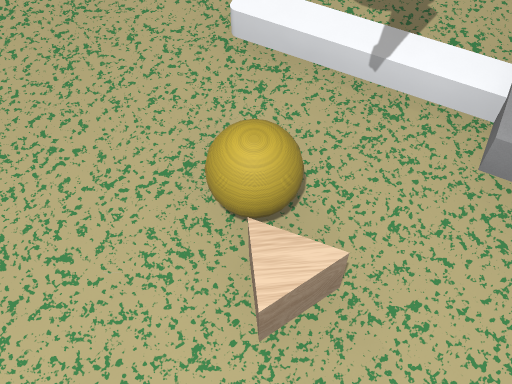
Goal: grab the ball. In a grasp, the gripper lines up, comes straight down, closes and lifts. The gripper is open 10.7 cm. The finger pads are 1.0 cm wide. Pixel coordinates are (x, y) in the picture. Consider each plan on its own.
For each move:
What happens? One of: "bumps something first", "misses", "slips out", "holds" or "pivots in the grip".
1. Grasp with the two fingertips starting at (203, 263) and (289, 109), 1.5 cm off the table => holds
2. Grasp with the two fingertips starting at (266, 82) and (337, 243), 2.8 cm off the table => slips out
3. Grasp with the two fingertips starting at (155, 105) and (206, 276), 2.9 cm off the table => misses
